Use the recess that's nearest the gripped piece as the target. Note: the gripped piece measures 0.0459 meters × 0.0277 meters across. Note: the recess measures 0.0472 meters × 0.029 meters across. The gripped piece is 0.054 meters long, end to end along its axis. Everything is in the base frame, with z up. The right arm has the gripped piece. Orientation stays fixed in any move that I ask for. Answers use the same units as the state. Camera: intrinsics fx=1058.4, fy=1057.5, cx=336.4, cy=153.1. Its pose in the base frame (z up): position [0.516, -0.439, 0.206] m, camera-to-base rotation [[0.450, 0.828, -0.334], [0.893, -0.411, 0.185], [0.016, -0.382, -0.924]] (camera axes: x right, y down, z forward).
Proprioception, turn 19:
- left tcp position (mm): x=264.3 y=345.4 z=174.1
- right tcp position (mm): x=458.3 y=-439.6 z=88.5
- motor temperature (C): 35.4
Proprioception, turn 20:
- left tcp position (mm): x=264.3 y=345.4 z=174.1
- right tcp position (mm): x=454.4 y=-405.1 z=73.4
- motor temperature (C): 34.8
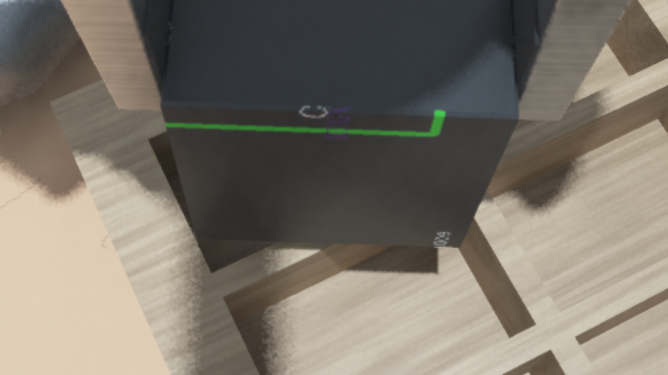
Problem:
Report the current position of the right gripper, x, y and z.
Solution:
x=454.4 y=-405.1 z=73.4
